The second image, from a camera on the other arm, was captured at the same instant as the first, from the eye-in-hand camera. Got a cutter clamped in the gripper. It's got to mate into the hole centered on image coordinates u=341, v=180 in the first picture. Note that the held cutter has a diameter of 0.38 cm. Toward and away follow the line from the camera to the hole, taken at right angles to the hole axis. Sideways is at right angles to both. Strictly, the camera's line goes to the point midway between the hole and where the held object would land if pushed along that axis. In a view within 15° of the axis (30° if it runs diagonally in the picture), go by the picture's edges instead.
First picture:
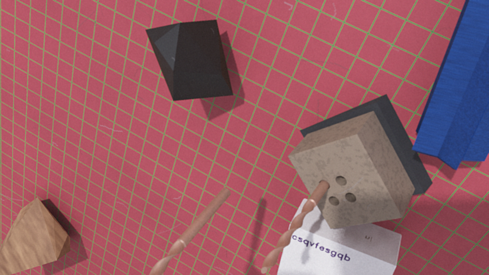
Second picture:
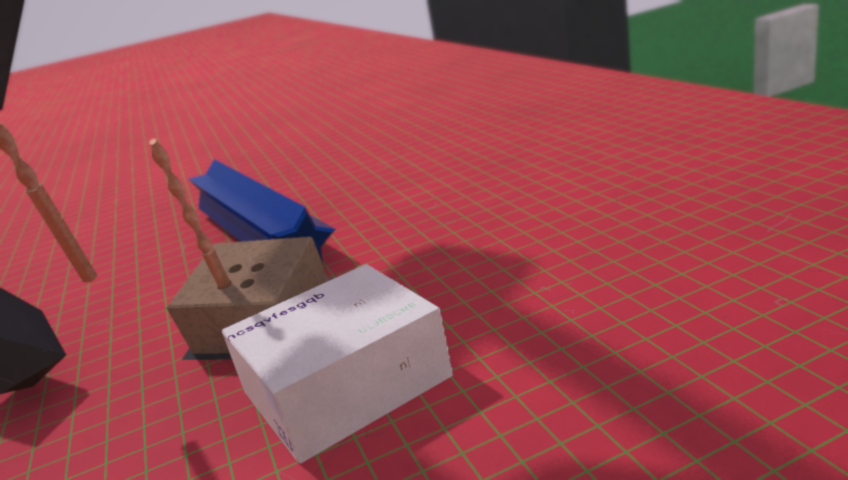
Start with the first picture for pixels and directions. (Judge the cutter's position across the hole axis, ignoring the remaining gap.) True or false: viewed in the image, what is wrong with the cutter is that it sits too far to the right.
False
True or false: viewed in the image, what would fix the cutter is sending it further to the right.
True
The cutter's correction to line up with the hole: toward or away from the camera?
Toward
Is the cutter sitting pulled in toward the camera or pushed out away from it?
Pushed out away from the camera, 20 mm.
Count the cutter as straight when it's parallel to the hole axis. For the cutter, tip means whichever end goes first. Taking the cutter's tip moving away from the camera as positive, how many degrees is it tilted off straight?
-3.7°
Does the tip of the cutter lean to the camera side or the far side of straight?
It leans to the camera side, by 3.7°.
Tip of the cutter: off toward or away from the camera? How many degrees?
Toward, 3.7°
